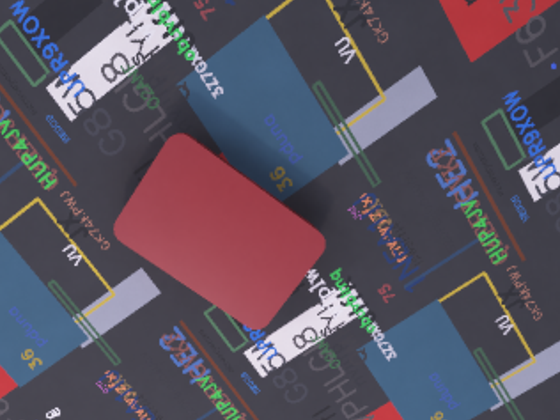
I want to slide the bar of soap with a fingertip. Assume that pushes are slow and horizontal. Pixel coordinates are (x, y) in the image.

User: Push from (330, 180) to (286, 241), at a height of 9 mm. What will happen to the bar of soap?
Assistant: It slides, and turns clockwise by about 20° (seen from above).
